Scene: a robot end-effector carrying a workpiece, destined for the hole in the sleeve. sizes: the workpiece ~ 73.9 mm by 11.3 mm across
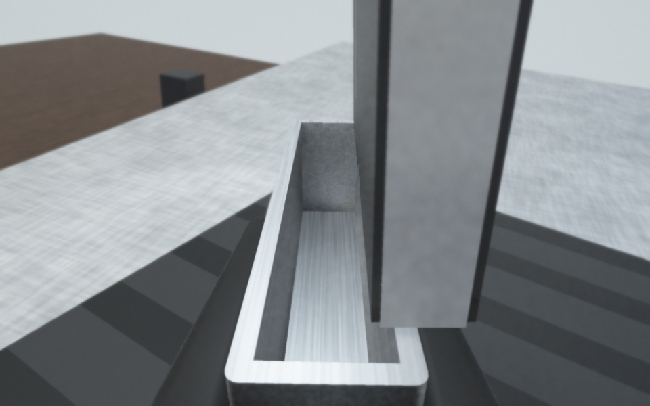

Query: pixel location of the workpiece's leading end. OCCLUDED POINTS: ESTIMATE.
(389, 182)
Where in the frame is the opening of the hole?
(329, 190)
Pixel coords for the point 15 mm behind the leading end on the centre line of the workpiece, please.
(392, 102)
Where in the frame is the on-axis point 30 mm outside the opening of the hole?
(331, 9)
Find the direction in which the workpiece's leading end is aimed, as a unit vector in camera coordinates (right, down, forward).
[0.03, 0.88, 0.47]
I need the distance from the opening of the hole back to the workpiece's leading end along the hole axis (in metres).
0.001
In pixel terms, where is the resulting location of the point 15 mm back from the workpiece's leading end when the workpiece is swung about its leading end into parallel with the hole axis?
(396, 102)
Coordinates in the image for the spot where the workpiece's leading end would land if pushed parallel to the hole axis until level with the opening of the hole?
(388, 185)
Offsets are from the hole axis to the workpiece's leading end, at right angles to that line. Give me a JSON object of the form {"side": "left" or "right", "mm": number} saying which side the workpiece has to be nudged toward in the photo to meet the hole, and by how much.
{"side": "left", "mm": 11}
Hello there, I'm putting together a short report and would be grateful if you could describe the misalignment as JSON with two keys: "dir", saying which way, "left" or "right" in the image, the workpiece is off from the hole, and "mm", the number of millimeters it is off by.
{"dir": "right", "mm": 11}
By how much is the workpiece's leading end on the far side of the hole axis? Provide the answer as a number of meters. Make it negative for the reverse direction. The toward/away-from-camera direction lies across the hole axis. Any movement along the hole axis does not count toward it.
0.003
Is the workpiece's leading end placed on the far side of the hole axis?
yes
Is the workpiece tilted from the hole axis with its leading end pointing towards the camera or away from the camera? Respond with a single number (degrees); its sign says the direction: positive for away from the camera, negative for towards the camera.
0
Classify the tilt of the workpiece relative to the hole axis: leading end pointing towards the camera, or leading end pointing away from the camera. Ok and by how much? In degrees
0°
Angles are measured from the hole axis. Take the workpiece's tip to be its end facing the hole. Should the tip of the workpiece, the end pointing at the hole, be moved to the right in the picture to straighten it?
No
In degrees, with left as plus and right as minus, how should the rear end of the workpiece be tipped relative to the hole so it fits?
-2°
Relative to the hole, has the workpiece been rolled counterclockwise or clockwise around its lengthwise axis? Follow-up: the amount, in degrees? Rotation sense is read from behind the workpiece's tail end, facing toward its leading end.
1° clockwise
